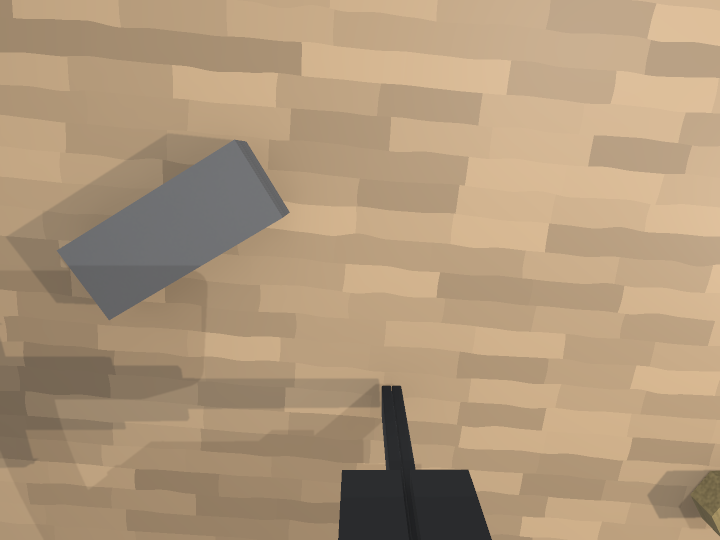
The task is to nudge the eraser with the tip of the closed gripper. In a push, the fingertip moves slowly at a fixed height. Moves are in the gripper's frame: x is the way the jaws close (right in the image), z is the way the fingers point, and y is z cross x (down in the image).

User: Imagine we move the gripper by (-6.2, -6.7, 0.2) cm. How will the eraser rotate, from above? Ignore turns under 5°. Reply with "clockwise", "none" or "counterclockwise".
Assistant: counterclockwise

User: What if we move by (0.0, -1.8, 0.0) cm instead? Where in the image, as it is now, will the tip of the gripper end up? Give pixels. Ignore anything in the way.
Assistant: (392, 347)
